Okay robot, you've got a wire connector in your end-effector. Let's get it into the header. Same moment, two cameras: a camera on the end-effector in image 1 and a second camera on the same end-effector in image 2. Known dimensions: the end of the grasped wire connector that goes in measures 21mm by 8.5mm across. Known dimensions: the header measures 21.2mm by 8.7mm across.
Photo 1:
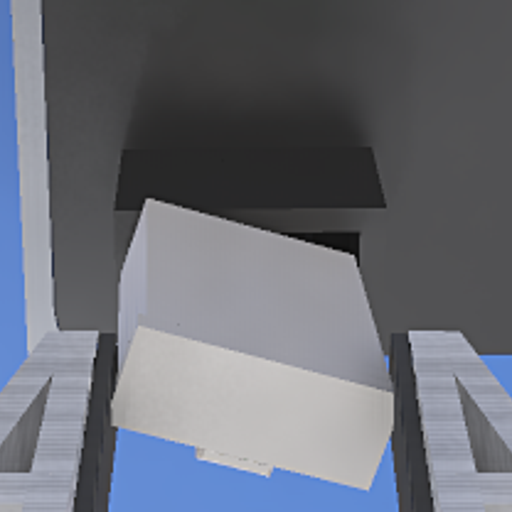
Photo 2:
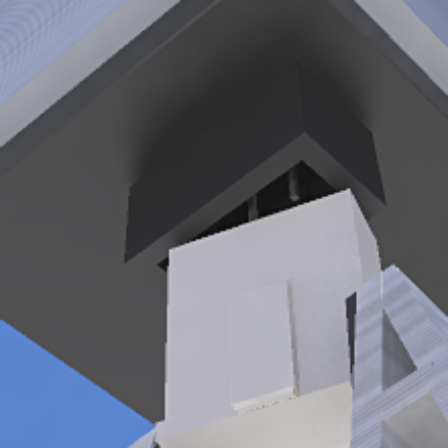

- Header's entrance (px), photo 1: x=250, y=273
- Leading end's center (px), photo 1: x=237, y=264
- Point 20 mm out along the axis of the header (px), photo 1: x=256, y=391
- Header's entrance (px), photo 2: x=254, y=236
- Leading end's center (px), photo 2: x=273, y=243
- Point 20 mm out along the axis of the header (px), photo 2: x=262, y=369
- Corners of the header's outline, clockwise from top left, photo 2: x=156, y=264, x=302, y=159, x=354, y=206, x=210, y=306
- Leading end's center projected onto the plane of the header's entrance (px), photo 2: x=272, y=237
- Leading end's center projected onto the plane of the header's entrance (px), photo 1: x=237, y=259

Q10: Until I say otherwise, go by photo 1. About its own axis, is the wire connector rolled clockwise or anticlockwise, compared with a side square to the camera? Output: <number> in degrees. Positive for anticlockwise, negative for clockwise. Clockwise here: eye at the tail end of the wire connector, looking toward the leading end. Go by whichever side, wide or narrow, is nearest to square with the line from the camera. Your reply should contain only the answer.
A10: -25

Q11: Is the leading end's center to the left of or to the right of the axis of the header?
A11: Left

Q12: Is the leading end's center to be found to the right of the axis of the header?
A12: No

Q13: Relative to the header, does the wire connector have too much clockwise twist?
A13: Yes.

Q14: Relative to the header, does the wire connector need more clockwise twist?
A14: No.

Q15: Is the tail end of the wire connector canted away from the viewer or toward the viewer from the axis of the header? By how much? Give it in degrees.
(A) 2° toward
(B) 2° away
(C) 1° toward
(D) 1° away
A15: A

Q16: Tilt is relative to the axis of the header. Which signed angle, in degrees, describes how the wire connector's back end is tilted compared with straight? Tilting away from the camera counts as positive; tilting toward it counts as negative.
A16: -2°

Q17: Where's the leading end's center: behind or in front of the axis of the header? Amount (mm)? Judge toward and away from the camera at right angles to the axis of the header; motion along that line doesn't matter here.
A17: 1.6 mm in front

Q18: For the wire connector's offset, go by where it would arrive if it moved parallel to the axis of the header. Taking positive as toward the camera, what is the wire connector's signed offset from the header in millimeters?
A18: +1.6 mm

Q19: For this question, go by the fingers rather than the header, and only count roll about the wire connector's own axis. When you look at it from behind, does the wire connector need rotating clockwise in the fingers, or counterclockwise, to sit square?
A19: counterclockwise

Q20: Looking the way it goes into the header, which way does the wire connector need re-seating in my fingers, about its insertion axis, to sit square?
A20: Counterclockwise

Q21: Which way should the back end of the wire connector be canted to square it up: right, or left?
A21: It should be canted left.

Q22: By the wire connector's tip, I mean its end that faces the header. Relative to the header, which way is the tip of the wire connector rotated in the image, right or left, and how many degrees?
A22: Left, 2 degrees
